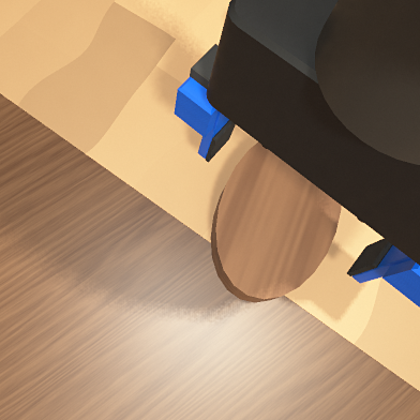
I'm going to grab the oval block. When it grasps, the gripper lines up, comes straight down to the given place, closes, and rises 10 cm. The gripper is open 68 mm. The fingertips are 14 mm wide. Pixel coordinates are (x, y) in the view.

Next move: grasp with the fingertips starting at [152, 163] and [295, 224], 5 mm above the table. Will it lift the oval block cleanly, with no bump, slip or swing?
No
